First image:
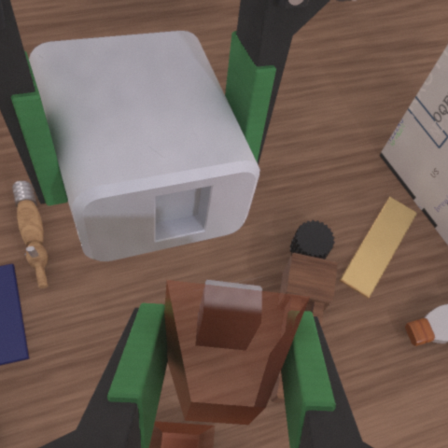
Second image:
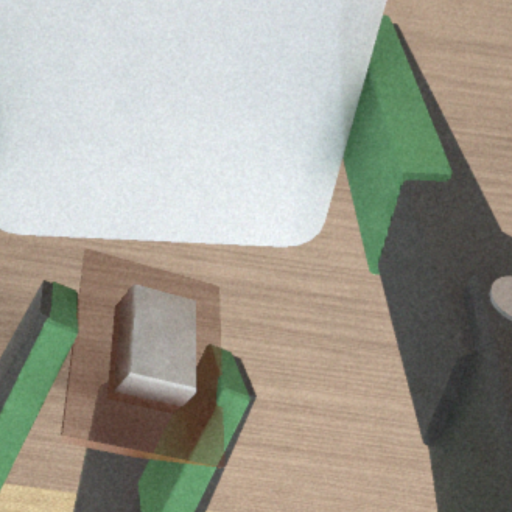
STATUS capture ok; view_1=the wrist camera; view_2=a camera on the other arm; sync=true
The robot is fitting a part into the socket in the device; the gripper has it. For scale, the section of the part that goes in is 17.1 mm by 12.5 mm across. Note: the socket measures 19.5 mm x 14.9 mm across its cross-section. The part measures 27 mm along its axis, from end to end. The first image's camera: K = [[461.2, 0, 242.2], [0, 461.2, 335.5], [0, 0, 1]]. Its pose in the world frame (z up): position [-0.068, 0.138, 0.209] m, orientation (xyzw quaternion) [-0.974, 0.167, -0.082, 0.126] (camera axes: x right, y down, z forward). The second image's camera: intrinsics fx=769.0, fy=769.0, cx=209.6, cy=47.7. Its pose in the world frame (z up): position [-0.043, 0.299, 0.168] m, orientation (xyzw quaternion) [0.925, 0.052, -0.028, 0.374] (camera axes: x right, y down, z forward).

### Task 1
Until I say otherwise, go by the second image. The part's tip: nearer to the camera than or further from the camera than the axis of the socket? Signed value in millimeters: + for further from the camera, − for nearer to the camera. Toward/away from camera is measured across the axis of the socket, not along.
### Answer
-9

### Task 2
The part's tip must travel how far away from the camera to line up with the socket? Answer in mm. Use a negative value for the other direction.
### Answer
+9

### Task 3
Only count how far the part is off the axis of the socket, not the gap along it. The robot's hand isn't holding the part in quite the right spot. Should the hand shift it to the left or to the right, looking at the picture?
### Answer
It should shift it to the left.

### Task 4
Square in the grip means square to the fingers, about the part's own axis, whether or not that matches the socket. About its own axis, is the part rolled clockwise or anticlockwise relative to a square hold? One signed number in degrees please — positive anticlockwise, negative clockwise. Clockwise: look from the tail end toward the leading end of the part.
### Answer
-8

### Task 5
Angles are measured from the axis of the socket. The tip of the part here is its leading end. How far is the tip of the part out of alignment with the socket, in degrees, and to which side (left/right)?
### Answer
23 degrees, right

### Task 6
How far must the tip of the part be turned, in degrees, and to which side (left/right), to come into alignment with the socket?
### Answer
23 degrees, left
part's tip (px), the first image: (228,299)
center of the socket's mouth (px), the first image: (182,215)
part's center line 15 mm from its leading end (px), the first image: (225,359)
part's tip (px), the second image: (165,334)
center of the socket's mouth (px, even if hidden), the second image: (175,169)
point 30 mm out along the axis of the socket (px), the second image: (166,282)
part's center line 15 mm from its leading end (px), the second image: (130,373)
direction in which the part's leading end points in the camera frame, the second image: [0.46, -0.68, -0.56]
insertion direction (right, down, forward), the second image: [0.08, -0.77, -0.63]
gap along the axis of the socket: 32 mm
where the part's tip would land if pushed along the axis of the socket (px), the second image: (175,216)
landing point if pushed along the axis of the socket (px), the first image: (185,193)

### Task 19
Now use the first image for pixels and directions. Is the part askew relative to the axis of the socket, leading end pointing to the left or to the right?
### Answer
right
